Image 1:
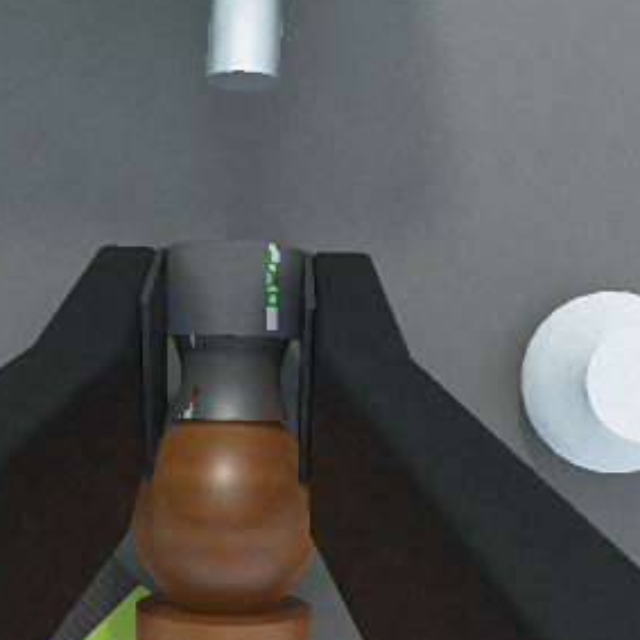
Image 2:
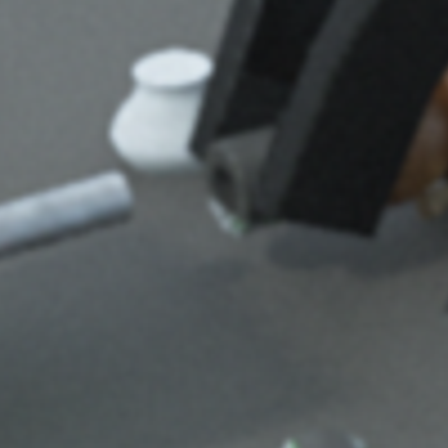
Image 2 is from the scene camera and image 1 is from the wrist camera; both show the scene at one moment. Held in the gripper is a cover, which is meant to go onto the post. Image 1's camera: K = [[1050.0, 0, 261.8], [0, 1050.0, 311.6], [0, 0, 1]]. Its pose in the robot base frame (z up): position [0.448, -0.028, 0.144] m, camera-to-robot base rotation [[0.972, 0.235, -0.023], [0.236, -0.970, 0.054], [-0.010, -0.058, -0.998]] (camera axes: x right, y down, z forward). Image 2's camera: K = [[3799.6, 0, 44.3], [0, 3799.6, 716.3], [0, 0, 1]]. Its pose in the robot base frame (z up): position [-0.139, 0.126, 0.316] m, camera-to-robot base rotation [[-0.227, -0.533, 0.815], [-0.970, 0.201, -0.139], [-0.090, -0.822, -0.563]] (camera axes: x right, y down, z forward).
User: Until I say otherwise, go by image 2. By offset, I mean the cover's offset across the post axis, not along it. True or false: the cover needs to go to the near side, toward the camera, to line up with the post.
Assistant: True

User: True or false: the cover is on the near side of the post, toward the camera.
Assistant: False

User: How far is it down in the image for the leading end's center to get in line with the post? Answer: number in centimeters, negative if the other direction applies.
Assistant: -0.38

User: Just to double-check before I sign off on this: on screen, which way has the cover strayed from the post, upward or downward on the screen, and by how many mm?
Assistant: Downward, 3.8 mm
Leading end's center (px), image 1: (235, 248)
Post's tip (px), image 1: (243, 81)
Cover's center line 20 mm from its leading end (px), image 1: (229, 413)
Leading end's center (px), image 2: (225, 190)
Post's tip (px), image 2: (121, 197)
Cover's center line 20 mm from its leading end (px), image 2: (326, 159)
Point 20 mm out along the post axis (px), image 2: (224, 166)
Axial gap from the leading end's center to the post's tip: 1.95 cm
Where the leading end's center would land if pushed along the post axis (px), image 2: (124, 220)
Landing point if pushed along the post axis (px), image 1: (239, 90)
